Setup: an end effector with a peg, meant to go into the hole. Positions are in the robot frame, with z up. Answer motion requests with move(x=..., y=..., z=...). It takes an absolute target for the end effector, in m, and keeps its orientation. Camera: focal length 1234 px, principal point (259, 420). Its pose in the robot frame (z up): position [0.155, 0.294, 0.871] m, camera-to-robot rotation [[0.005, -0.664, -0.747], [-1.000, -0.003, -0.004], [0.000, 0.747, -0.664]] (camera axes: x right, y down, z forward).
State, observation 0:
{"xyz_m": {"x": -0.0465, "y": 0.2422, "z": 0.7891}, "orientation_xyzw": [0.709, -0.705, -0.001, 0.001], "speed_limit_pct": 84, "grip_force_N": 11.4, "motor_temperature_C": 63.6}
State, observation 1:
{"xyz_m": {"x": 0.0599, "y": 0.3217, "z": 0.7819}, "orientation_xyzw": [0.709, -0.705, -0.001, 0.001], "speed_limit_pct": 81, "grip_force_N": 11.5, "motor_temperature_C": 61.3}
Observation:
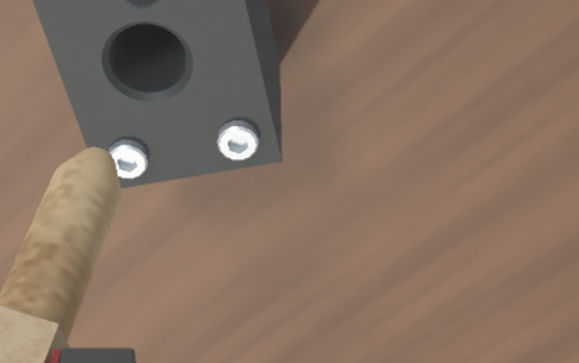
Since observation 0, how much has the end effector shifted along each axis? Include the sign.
{"x": 0.1064, "y": 0.0795, "z": -0.0072}
